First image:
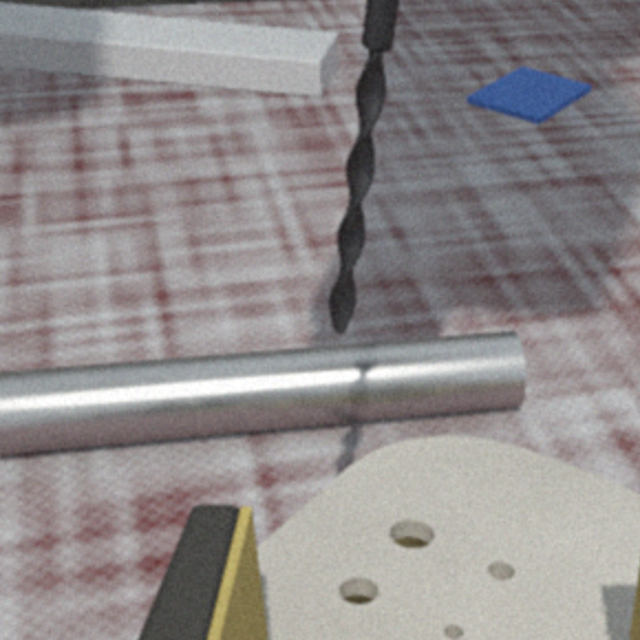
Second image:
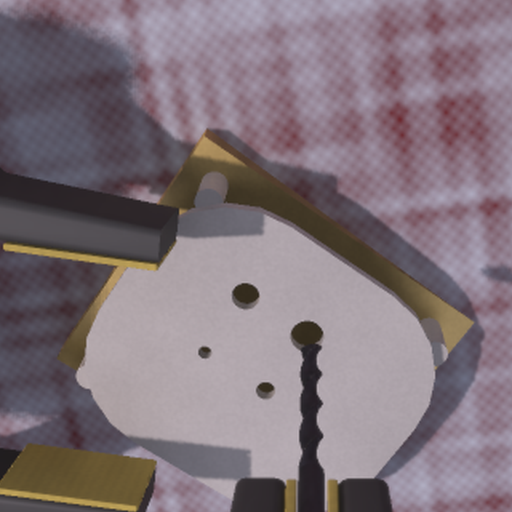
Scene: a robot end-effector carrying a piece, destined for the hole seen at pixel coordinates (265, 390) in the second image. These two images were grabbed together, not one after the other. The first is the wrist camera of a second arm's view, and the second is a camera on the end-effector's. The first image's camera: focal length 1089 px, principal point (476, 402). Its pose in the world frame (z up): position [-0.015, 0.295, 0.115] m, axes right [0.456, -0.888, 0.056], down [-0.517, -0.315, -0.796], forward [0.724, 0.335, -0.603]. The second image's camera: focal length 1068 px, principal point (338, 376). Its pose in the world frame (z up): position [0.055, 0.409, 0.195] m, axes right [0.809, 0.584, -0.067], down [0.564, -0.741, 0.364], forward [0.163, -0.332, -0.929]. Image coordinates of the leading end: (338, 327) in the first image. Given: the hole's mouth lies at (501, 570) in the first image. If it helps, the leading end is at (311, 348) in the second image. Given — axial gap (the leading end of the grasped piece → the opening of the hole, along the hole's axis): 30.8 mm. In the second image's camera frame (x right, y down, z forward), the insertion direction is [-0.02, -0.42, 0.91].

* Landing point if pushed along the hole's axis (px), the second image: (312, 279)

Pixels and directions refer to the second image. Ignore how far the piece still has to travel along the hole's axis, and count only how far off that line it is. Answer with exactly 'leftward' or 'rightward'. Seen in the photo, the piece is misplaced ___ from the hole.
rightward

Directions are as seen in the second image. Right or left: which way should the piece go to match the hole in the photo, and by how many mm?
Left, 7 mm
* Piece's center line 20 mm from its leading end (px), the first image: (360, 167)
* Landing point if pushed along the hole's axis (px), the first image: (330, 530)
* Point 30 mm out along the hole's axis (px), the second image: (257, 471)
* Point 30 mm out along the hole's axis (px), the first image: (530, 373)

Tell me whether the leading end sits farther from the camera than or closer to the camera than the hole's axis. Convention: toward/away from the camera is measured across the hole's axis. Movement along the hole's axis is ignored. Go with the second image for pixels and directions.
Closer
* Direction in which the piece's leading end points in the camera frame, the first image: [-0.18, 0.84, 0.50]

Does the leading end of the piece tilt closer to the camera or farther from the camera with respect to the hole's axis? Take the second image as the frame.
Closer

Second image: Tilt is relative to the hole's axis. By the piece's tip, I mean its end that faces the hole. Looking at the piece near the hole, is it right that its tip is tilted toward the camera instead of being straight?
Yes
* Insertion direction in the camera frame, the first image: [-0.10, 0.85, 0.52]
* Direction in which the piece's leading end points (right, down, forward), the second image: [-0.02, -0.50, 0.87]

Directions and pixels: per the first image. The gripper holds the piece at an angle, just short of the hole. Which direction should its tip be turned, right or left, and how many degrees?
Right, 5 degrees

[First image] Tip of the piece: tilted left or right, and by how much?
Left by 5°
